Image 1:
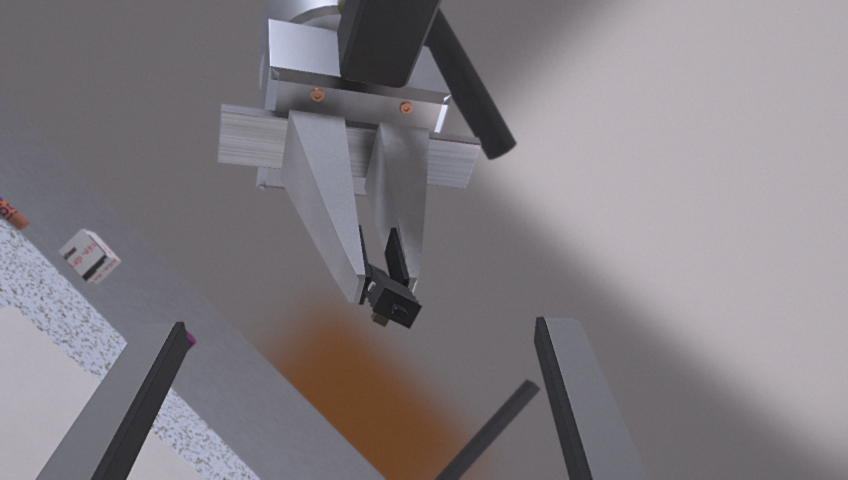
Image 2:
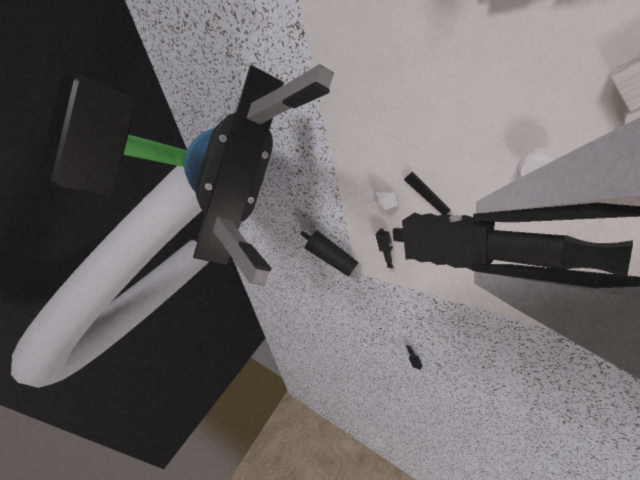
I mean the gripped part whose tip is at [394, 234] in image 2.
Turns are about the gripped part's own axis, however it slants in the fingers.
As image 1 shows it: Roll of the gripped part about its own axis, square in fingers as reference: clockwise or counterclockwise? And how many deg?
22.3° clockwise

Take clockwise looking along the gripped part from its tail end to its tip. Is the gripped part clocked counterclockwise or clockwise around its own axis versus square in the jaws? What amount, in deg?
22.3° counterclockwise

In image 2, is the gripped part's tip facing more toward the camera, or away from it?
away

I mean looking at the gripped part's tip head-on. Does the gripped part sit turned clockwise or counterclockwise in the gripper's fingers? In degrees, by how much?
22.3° clockwise
